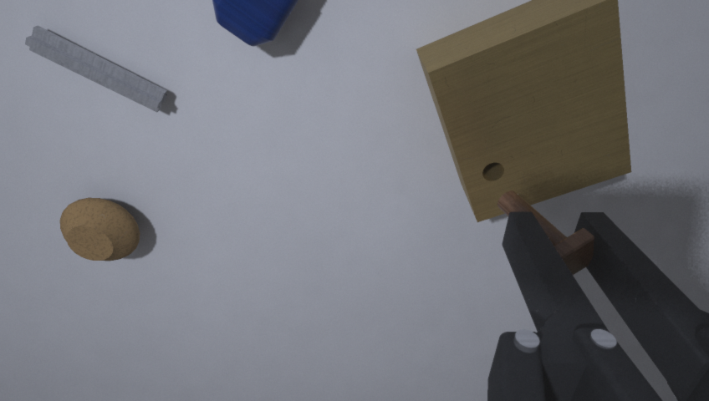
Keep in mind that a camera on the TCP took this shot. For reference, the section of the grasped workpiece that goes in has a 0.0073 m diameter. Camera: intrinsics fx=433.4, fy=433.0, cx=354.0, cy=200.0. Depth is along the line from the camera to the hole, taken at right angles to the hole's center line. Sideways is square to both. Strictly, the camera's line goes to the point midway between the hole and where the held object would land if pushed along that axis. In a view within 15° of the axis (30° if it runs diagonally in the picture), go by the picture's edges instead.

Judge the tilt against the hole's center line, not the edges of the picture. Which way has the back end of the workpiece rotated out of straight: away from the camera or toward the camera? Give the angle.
Away from the camera, 16.3°
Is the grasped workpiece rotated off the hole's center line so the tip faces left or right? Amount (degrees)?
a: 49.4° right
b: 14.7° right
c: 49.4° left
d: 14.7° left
d
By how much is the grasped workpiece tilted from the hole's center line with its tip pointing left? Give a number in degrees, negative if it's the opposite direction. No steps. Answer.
14.7
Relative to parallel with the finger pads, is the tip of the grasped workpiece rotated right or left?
left
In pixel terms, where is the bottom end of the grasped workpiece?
(506, 199)
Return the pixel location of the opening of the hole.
(493, 171)
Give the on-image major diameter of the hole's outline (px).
22
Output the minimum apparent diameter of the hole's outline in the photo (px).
18
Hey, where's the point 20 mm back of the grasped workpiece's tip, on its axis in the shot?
(549, 238)
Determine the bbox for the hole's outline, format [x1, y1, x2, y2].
[482, 162, 504, 181]
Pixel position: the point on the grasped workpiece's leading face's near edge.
(504, 193)
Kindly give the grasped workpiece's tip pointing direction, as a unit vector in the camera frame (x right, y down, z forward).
[-0.37, -0.58, 0.73]
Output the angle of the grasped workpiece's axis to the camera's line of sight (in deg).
55.7
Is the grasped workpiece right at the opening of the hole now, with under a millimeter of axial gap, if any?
no
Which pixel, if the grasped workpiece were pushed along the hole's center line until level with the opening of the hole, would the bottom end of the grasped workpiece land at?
(491, 172)
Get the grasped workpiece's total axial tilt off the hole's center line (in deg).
21.8
